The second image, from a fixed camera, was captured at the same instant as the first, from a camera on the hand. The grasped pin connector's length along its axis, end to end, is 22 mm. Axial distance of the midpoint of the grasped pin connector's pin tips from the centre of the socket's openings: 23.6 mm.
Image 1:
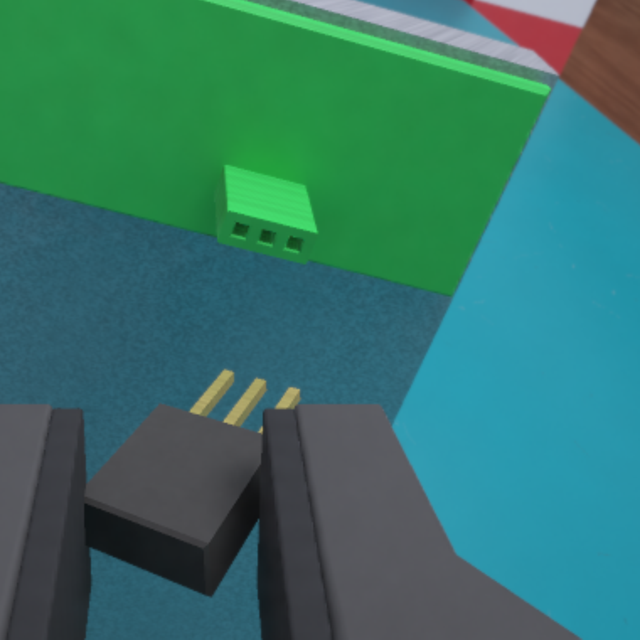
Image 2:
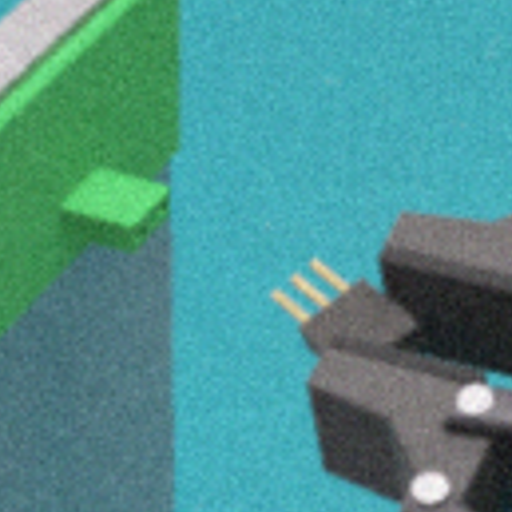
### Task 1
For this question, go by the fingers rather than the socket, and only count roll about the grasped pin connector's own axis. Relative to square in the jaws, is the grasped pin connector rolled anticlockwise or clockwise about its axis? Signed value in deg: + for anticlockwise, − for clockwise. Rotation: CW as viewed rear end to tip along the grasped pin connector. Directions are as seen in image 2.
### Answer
4
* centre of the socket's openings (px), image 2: (151, 220)
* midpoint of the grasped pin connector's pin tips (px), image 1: (261, 384)
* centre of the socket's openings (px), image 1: (267, 237)
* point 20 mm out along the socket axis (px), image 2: (278, 254)
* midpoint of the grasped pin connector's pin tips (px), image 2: (294, 279)
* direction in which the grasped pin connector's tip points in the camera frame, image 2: [-0.56, -0.40, 0.72]
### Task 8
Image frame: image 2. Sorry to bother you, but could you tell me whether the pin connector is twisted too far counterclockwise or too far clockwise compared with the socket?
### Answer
Counterclockwise
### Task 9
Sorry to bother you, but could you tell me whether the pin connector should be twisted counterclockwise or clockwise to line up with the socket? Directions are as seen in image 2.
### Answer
Clockwise
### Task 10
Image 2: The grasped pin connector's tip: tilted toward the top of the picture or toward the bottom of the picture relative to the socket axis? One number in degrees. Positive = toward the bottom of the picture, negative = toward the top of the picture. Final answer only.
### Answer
-18
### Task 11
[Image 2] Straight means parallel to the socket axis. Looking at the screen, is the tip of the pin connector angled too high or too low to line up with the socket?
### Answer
Too high
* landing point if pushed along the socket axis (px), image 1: (246, 245)
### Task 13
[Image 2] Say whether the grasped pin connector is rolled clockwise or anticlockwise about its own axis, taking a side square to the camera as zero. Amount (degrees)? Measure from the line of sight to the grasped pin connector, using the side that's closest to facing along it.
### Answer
Can't tell exactly from this view: probably between 40 degrees clockwise and 8 degrees clockwise. I'd look again from closer, or from another side.
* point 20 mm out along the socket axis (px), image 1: (284, 350)
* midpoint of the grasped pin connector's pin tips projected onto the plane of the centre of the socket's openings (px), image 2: (144, 238)
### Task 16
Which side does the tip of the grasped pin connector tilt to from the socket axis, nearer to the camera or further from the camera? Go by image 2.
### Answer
further
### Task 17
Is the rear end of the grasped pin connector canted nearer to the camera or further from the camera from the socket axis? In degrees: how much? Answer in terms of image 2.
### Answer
nearer, 24 degrees
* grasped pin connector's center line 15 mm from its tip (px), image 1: (187, 483)
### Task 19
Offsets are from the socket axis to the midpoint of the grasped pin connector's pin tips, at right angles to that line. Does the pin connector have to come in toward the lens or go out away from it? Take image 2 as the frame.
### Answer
out
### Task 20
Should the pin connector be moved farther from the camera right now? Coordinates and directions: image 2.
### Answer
Yes
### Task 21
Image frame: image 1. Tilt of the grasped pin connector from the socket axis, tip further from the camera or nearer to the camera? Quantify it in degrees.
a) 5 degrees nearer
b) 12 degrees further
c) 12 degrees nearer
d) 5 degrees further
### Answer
b
